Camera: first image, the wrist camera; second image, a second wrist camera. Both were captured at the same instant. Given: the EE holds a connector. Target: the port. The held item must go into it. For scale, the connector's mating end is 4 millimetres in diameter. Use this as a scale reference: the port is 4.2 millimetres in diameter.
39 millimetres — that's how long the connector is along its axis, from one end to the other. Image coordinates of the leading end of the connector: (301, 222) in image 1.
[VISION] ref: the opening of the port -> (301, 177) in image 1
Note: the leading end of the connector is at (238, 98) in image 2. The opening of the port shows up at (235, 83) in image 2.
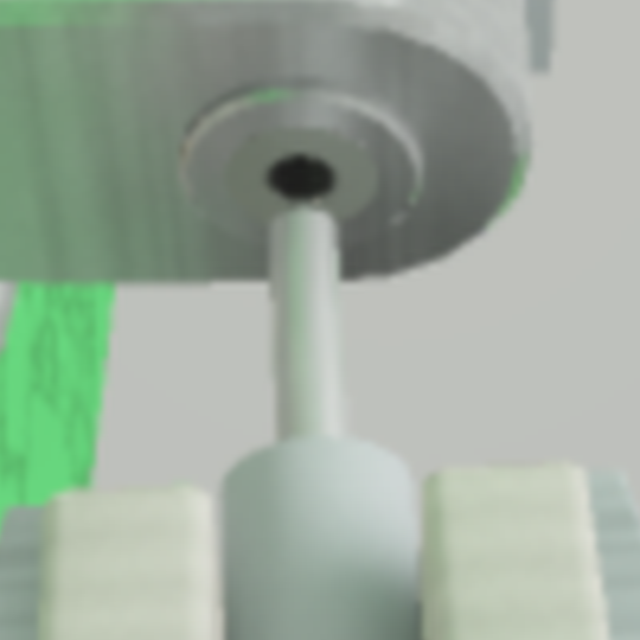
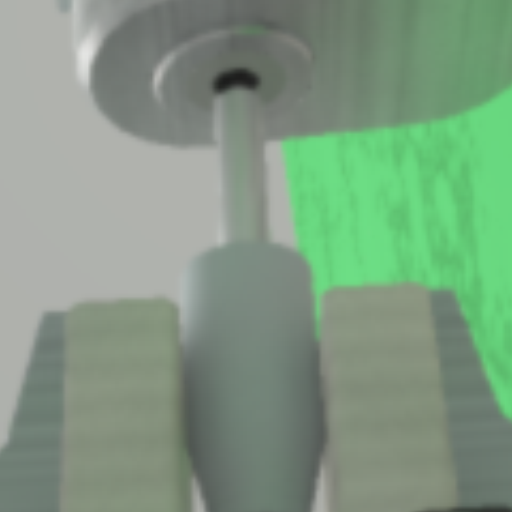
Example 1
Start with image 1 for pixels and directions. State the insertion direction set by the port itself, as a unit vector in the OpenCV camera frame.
[0.00, -0.71, 0.71]
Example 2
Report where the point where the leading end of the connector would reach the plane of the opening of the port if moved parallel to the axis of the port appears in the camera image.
(302, 190)
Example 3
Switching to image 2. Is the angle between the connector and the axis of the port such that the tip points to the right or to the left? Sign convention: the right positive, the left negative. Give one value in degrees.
4
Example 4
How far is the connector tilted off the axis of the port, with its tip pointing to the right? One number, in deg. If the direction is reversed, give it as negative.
4
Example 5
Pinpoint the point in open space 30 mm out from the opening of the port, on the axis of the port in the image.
(279, 399)
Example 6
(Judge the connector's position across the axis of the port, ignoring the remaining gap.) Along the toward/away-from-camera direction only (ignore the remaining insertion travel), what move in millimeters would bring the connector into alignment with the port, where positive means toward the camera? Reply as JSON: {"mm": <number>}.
{"mm": -1.1}
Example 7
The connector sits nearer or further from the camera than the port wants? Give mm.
Nearer, 1.1 mm.
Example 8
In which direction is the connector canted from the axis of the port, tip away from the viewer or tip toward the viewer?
away
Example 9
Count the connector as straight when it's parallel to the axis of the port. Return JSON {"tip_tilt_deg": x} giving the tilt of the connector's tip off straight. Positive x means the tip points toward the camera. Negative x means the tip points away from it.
{"tip_tilt_deg": -3}
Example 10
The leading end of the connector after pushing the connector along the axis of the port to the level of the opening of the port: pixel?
(234, 75)
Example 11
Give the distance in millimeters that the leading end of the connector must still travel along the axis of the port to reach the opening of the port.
2.5 mm
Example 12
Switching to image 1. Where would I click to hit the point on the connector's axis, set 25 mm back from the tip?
(321, 607)
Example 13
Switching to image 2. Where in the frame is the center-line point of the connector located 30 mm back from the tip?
(255, 418)
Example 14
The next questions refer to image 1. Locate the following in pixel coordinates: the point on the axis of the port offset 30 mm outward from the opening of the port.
(284, 630)
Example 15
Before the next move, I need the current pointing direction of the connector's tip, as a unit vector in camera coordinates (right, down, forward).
[-0.07, -0.74, 0.67]
